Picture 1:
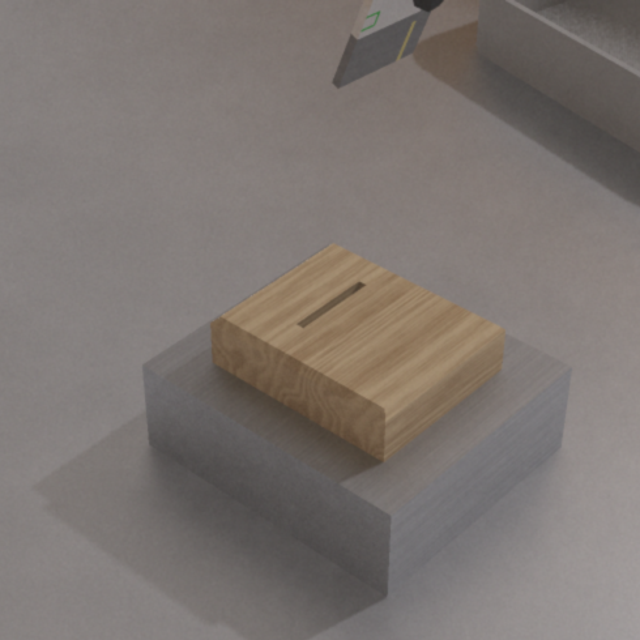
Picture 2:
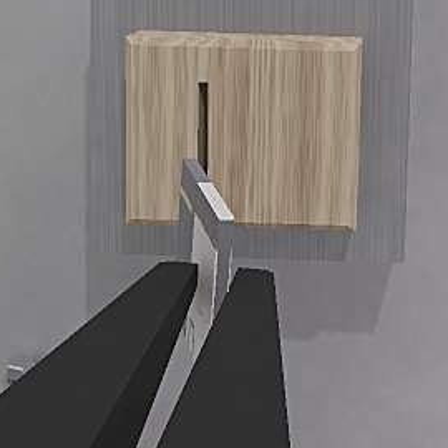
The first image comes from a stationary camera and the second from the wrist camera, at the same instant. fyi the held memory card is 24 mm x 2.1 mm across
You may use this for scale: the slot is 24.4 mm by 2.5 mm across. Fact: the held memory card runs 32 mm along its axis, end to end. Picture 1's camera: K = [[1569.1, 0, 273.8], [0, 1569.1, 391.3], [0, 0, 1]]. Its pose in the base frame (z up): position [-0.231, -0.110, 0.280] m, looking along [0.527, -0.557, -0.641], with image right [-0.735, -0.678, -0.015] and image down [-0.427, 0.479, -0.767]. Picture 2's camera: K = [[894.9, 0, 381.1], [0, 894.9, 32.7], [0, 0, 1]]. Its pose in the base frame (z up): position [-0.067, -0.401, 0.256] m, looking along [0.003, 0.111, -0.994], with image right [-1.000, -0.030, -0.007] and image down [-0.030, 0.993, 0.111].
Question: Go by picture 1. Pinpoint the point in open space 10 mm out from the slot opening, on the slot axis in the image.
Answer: (332, 271)
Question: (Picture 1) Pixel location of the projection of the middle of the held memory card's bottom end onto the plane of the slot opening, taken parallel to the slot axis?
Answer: (365, 322)
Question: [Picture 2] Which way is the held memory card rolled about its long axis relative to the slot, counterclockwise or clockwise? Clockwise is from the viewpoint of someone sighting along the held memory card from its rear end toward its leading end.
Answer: clockwise
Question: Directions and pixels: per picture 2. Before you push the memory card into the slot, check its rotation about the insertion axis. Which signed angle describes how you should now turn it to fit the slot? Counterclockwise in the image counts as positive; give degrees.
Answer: +4°
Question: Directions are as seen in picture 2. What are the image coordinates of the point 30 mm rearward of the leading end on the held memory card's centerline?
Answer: (217, 300)
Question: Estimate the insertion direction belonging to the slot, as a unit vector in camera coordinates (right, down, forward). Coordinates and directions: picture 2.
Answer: [0.01, -0.11, 0.99]
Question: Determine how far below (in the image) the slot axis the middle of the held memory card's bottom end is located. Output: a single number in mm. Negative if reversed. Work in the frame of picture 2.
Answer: +1
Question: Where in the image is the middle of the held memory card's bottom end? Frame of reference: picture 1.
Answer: (372, 68)
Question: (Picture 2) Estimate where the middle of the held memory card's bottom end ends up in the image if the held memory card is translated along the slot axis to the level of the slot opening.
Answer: (249, 133)
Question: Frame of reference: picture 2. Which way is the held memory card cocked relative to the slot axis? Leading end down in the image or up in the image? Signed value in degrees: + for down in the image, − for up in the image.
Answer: -1
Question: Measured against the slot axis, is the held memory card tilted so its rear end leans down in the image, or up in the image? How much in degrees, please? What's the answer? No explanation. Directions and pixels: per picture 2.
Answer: down, 1 degree
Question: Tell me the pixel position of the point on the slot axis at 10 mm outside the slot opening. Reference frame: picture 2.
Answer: (194, 141)
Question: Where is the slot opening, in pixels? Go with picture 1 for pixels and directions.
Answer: (331, 304)
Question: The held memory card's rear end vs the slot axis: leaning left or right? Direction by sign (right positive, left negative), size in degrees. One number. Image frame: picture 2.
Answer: +21
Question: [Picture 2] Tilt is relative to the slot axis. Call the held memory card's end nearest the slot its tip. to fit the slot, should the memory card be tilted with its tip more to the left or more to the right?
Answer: right
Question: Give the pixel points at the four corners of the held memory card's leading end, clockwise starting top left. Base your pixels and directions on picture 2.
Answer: (182, 157), (195, 157), (185, 298), (172, 299)
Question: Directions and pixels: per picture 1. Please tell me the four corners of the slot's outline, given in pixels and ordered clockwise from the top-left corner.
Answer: (295, 324), (359, 281), (366, 284), (303, 328)
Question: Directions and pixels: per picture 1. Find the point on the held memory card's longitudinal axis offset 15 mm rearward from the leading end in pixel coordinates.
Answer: (393, 17)
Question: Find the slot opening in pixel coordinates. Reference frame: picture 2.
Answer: (202, 131)
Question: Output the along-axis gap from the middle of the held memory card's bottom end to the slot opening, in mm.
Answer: 70 mm
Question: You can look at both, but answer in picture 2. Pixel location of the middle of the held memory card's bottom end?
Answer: (183, 228)
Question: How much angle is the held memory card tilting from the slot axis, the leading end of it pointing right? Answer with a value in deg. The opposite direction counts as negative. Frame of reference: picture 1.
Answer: -16
